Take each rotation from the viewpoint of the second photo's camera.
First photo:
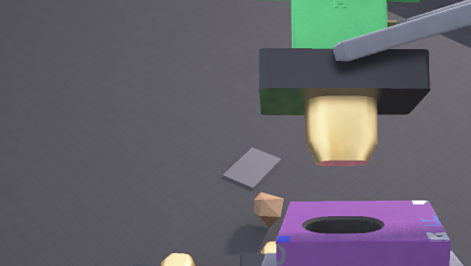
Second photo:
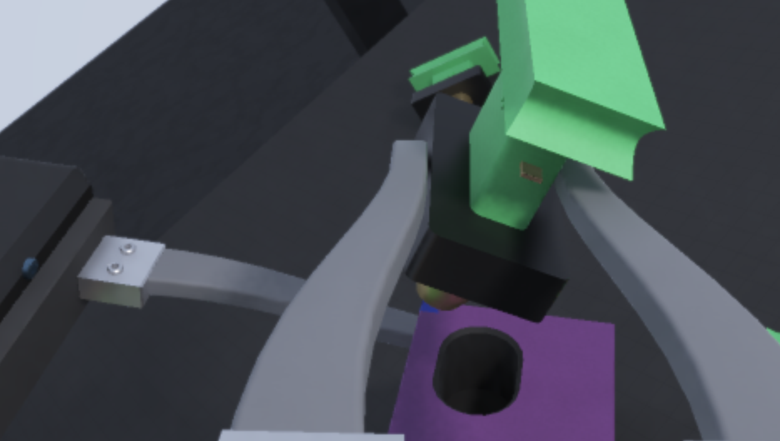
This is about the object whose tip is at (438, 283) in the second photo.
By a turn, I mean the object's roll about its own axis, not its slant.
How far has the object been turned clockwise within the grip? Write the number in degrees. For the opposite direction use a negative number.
2
